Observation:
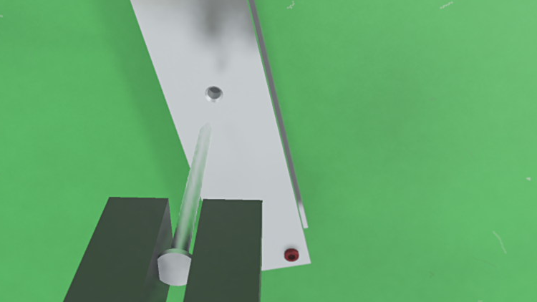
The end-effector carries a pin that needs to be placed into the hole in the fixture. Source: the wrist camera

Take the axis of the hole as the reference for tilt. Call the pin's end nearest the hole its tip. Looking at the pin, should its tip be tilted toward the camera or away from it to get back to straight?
toward

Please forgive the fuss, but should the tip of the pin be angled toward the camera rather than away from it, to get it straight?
Yes

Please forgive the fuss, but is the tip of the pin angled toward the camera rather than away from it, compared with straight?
No
